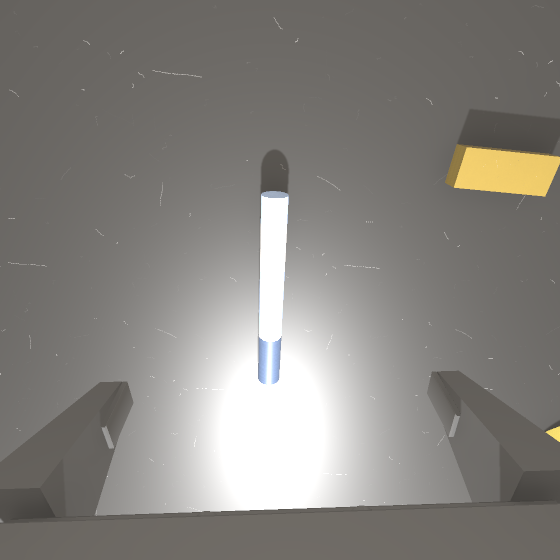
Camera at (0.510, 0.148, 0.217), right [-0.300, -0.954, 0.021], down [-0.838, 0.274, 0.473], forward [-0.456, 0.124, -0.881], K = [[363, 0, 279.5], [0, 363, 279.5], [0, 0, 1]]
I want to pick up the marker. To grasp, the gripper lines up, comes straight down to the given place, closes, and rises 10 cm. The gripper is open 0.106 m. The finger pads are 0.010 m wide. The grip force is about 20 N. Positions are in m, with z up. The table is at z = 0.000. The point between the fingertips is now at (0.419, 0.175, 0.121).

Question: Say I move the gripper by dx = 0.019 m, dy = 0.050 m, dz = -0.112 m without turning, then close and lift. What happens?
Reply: A finger hits the marker on the way in.
